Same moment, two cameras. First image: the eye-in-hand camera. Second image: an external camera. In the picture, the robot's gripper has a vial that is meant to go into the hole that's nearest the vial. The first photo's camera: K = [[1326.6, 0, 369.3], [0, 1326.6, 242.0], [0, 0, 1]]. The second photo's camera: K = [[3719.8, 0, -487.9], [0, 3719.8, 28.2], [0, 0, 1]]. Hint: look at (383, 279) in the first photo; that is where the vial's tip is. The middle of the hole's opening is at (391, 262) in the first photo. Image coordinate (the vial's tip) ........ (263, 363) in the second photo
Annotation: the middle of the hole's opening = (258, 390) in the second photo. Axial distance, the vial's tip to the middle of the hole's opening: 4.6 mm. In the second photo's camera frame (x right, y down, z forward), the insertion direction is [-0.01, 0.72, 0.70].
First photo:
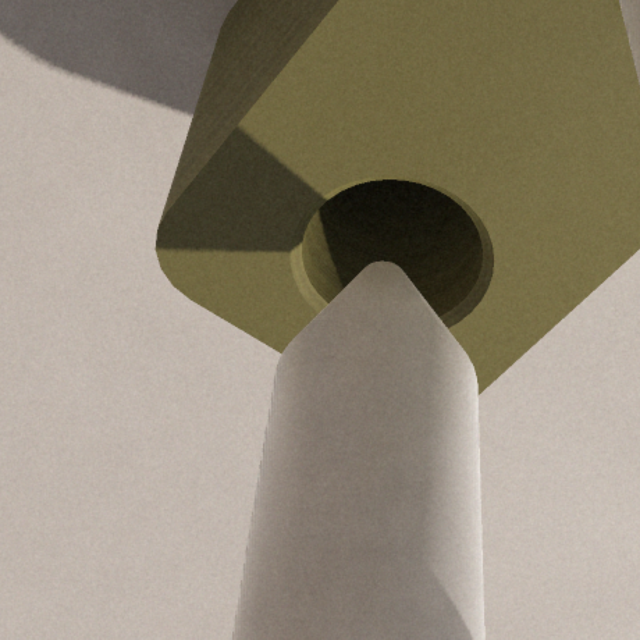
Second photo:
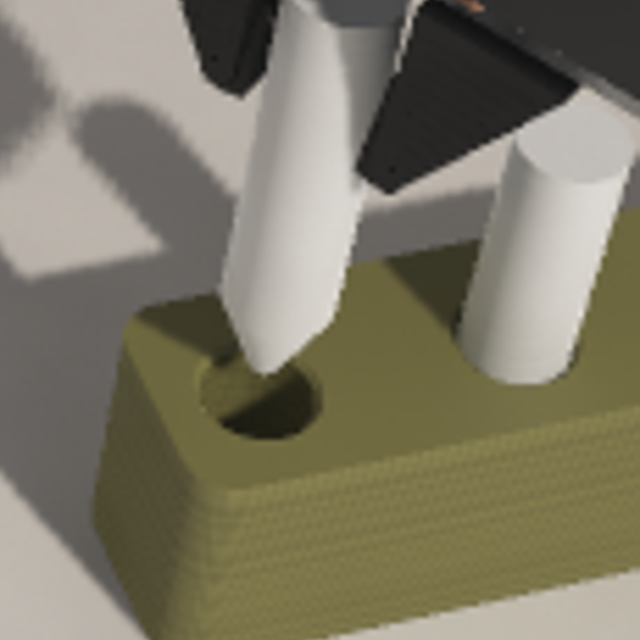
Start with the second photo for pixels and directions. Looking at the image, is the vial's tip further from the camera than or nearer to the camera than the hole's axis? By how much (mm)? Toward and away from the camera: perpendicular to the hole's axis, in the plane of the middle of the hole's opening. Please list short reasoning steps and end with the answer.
The second photo: tip at (263, 363), hole at (258, 390)
The first photo: tip at (383, 279), hole at (391, 262)
Let g be the gap along the axis, d the offset away from the second photo's camera, and s the offset to the right in the second photo
s ≈ -0.2 mm
In the second photo it looks 4.1 mm out along the axis: 0.66 g + 0.75 d = 4.1
In the first photo it looks 1.7 mm out along the axis: 0.59 g - 0.75 d - 0.31 s = 1.7
Solving: g = 4.6 mm, d = 1.4 mm
Answer: Further, 1.4 mm
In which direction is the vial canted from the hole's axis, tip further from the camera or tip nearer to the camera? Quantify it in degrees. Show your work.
Tip at (263, 363)
50 mm back along its center line: (315, 134)
If it were straight, that would be at (315, 134)
The difference has a component of 0.0 px further from the camera
At about 4.91 px/mm, that's 0.0 / 4.91 = 0.0 mm
Its back end leans asin(0.0 / 50) = 0° that way
Answer: 0 degrees
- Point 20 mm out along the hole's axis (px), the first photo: (383, 401)
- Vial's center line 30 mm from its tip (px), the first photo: (367, 518)
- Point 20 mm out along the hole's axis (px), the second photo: (278, 303)
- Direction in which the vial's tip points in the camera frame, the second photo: [-0.01, 0.72, 0.70]
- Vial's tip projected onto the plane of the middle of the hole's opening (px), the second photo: (258, 383)
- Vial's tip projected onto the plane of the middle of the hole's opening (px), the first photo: (384, 251)
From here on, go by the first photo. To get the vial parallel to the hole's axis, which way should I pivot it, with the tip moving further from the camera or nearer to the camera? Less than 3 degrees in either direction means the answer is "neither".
neither
